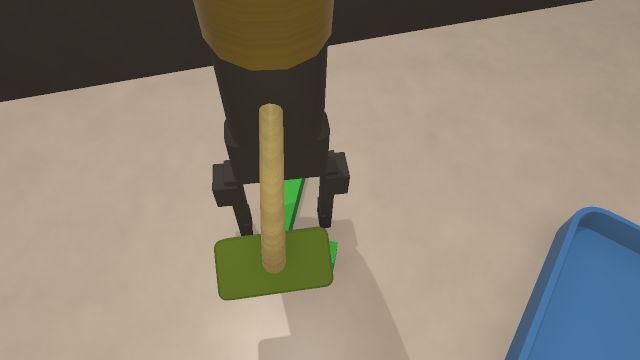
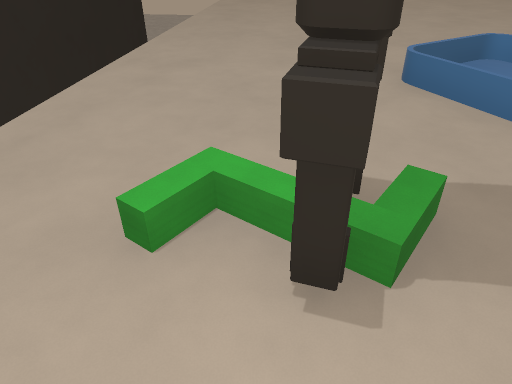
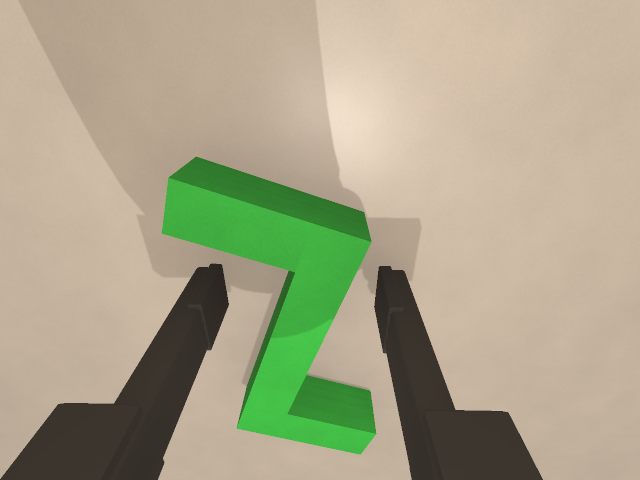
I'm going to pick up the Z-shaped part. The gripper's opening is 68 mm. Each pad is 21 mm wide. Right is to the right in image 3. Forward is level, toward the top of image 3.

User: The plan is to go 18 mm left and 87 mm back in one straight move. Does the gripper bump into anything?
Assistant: Yes
